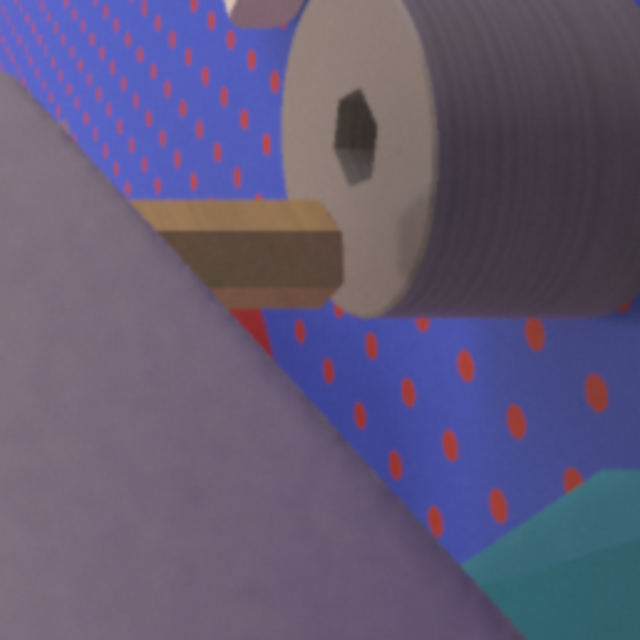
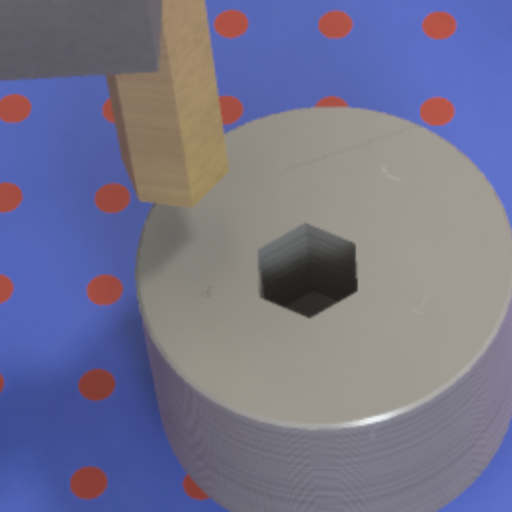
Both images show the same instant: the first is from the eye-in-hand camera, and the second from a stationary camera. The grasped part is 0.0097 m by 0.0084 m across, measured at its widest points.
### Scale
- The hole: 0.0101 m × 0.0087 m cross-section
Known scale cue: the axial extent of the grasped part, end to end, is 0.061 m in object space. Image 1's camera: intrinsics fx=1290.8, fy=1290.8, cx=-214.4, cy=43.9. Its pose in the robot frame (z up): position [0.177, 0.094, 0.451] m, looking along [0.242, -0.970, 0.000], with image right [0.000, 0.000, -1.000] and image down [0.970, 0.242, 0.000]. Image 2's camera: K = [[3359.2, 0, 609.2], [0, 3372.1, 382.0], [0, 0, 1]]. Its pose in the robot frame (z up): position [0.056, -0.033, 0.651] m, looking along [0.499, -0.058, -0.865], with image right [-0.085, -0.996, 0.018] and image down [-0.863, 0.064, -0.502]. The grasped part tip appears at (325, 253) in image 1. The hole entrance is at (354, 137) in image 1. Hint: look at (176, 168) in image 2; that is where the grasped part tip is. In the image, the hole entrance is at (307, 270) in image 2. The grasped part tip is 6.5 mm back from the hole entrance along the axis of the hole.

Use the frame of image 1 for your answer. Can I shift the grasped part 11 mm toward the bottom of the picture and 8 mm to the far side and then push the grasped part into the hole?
No. That move goes the wrong way. Turn the grasped part 17° clockwise, as seen from its back end. Shift the grasped part 11 mm toward the top of the picture and 8 mm to the far side. Then push it straight in.
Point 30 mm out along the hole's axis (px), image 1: (42, 137)
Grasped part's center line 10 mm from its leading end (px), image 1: (214, 253)
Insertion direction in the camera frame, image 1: [1.00, 0.00, 0.00]
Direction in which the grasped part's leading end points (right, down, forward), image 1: [1.00, 0.00, 0.00]
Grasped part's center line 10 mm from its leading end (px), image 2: (165, 103)
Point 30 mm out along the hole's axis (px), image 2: (285, 73)
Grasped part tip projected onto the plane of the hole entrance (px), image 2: (182, 208)
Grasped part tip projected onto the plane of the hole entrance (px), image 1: (398, 253)
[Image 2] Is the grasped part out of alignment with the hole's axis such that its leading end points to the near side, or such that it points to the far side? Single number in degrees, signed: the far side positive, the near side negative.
0
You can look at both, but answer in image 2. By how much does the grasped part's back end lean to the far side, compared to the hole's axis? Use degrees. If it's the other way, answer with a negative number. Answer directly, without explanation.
0
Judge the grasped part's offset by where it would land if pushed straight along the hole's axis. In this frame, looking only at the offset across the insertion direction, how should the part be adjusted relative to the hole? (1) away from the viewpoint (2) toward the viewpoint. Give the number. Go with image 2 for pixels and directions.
2
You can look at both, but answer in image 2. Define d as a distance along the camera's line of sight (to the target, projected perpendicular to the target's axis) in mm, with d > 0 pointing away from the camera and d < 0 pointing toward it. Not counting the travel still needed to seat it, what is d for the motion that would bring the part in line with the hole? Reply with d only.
-8
